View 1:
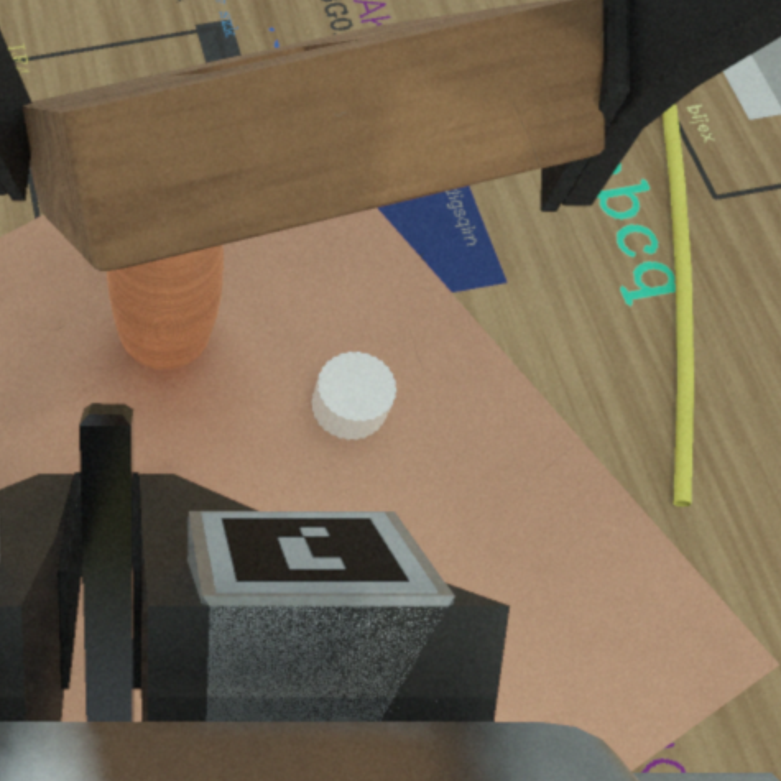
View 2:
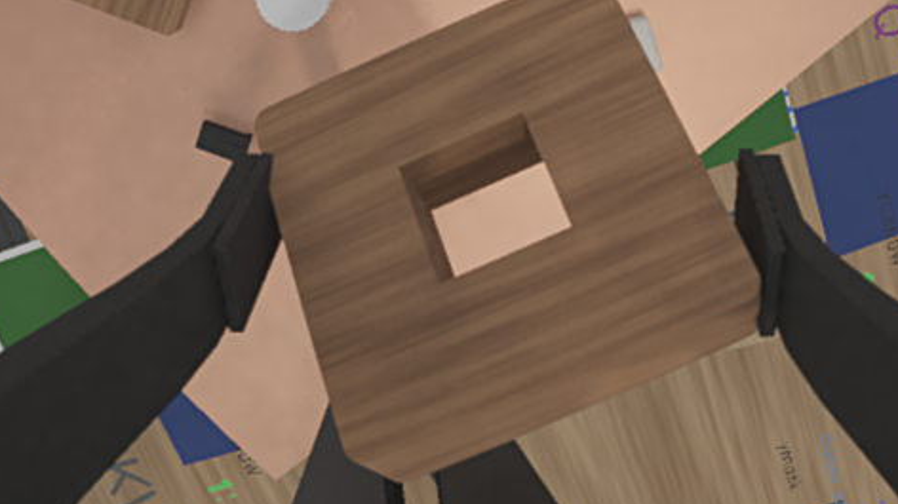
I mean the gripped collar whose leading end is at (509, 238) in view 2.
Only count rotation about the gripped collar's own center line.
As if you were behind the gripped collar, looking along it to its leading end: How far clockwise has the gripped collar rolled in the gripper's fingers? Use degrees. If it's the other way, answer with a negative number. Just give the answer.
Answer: -21.3
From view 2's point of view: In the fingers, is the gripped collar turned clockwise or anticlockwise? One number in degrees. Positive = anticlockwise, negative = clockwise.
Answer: 21.3
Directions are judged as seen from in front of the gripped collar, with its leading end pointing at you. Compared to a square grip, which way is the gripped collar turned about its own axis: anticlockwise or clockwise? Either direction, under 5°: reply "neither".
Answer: Clockwise
